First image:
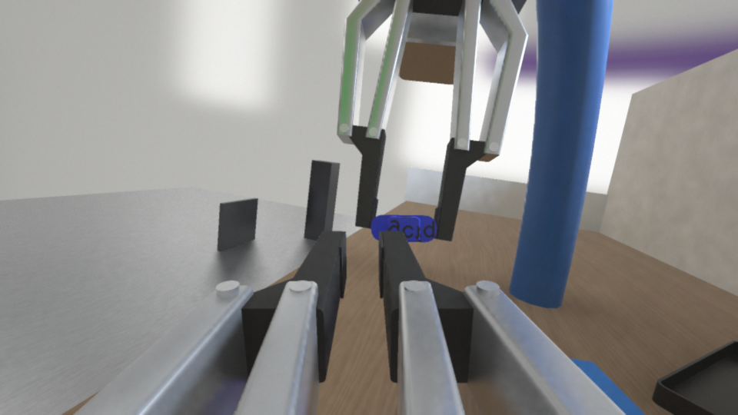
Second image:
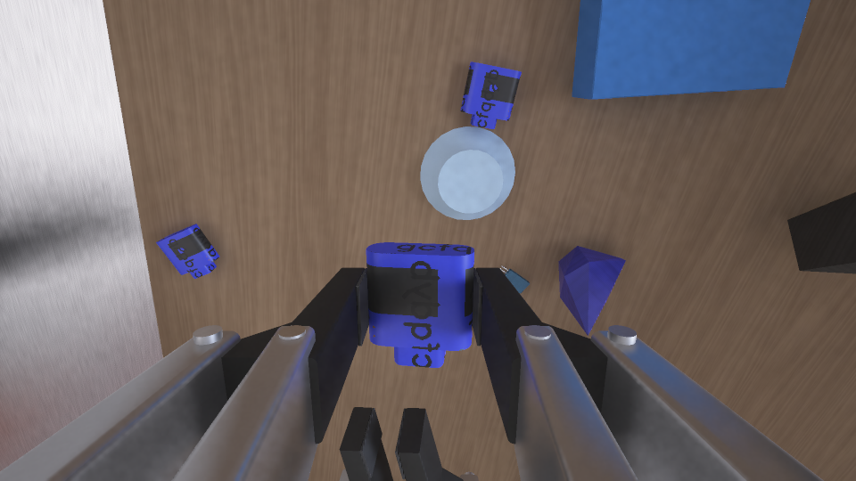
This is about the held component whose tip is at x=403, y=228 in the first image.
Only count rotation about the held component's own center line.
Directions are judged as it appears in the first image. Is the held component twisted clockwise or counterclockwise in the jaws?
counterclockwise
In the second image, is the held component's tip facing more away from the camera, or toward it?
away
